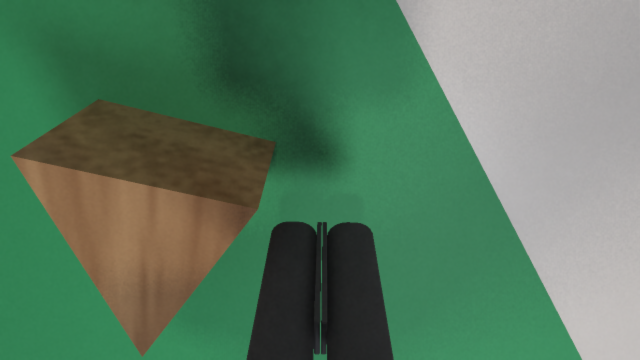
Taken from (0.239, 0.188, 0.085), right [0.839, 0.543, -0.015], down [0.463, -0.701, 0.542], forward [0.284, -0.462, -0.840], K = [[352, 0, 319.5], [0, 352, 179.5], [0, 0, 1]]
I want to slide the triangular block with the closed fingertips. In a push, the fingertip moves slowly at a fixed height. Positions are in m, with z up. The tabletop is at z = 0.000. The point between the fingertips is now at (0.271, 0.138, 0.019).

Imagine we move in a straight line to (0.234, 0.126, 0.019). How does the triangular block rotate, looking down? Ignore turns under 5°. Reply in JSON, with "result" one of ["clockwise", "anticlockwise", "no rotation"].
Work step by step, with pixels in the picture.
The push goes from (321, 236) to (161, 201).
In the picture, it goes mostly left.
The center of mass is at (166, 215). Projected to the push's height, it's at (159, 226).
The push's line passes above the center of mass.
Pushing left, above the center of mass, turns it counterclockwise.
Answer: {"result": "anticlockwise"}
